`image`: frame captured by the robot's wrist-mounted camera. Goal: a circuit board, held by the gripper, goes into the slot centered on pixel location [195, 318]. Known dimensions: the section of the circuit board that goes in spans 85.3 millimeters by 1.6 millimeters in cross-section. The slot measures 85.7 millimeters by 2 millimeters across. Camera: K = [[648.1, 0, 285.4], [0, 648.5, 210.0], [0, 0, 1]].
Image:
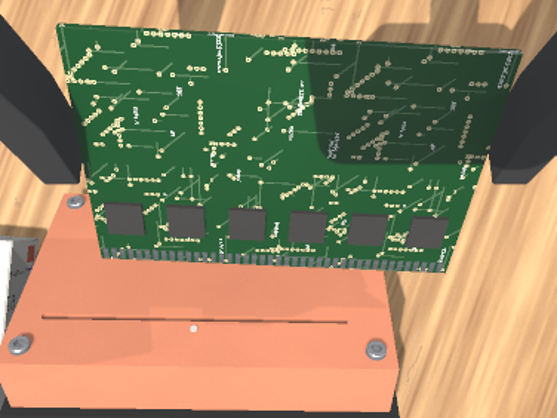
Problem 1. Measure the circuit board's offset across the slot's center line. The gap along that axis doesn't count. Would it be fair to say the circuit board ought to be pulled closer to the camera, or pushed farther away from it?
pushed

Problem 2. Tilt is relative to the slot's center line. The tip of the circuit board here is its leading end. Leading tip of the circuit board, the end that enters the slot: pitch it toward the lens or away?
Toward the lens

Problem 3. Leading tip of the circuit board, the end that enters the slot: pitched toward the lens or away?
Away

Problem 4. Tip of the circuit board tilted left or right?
Left

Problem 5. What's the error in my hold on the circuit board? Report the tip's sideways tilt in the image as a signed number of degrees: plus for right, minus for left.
-2°

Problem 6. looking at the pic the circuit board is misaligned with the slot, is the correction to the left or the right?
to the left

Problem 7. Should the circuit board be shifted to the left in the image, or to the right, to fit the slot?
It should be shifted to the left.

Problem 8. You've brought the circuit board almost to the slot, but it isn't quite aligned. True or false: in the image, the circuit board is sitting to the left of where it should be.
False
